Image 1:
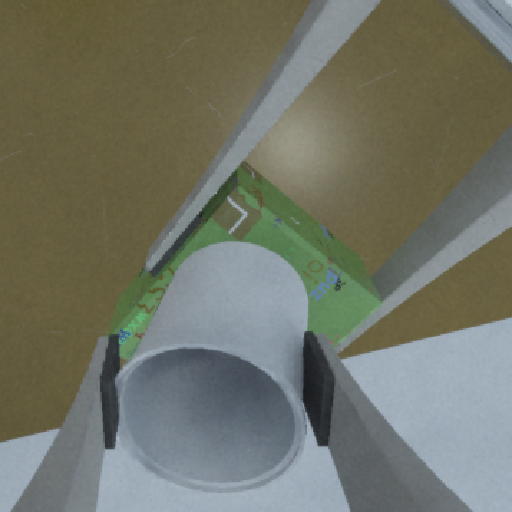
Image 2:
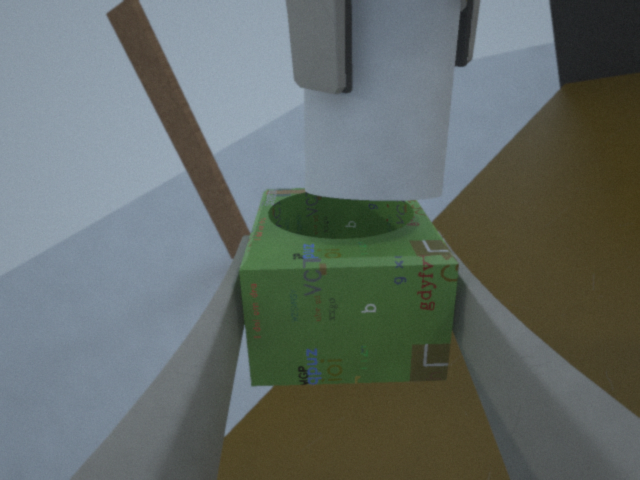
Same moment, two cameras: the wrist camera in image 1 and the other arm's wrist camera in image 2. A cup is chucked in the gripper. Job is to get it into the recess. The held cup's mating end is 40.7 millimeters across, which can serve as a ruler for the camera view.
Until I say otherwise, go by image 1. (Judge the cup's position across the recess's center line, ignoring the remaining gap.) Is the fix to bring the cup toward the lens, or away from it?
Away from the lens, 17.3 mm.
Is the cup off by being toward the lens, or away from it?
Toward the lens, 17.3 mm.
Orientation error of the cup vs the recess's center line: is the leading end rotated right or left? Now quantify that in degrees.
right, 9°
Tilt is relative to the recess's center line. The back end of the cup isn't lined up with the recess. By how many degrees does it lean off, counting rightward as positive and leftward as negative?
-9°
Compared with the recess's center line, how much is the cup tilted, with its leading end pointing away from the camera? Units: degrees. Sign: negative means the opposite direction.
-7
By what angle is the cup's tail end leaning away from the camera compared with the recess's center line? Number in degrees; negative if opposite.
7
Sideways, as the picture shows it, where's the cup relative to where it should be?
Too far right
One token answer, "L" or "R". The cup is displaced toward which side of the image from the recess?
R
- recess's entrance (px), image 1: (227,338)
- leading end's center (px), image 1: (237,304)
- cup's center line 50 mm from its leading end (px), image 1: (205,417)
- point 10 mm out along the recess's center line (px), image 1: (226,354)
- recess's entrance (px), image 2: (340,210)
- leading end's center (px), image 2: (372,191)
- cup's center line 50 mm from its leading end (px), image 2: (380,12)
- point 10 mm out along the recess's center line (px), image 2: (340,181)
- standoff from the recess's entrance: 11.2 mm
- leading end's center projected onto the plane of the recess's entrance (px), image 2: (371,225)
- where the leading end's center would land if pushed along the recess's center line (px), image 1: (236,289)
